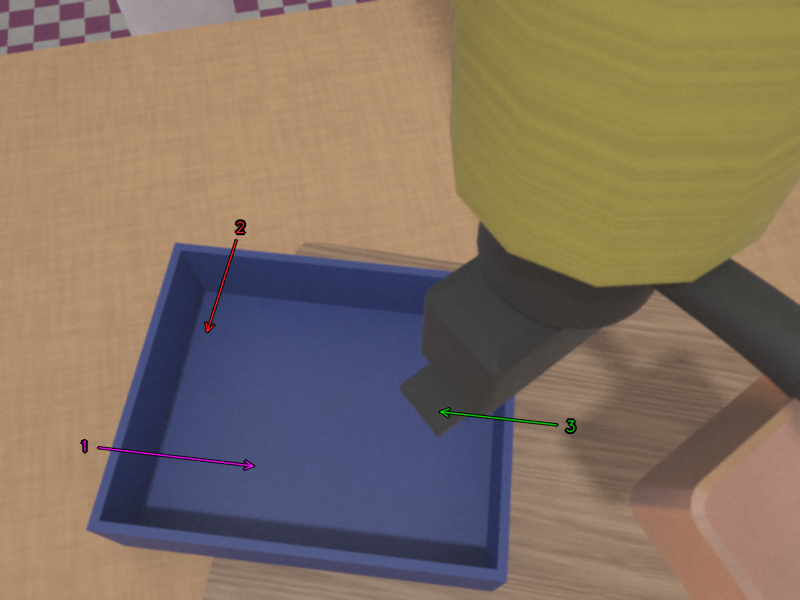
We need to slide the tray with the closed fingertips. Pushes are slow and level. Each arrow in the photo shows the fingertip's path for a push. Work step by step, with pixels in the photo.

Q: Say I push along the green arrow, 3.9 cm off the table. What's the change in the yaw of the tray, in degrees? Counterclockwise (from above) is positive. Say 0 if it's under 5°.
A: Center of mass: (327, 414)
Path: (556, 424) to (440, 411)
The line of the push goes through the center of mass.
That leaves almost no lever to turn it.
Answer: 0
